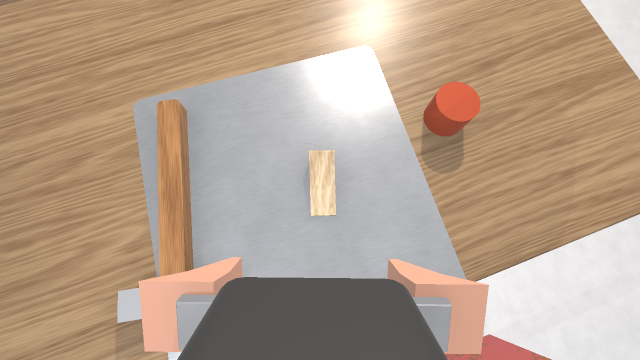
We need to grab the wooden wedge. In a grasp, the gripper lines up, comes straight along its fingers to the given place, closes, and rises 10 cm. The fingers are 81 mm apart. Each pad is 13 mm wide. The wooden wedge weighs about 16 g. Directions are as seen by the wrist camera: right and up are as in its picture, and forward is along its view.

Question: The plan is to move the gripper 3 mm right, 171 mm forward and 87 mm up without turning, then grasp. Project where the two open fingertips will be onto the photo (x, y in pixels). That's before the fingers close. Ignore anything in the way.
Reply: (284, 145) and (356, 147)

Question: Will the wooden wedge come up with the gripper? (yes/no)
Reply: yes

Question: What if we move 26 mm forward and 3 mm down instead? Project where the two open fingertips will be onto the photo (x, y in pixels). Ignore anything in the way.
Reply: (252, 260) and (378, 262)

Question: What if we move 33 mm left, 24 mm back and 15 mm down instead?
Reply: (159, 313) and (329, 315)

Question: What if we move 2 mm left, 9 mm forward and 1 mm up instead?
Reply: (242, 261) and (380, 263)

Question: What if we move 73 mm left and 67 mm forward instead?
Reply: (170, 242) and (274, 243)

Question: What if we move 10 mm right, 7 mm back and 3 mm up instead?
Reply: (256, 266) and (408, 268)

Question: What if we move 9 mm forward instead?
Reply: (246, 263) and (384, 264)

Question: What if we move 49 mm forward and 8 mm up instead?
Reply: (260, 236) and (372, 237)

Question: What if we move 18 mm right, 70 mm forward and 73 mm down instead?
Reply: (287, 334) and (389, 335)
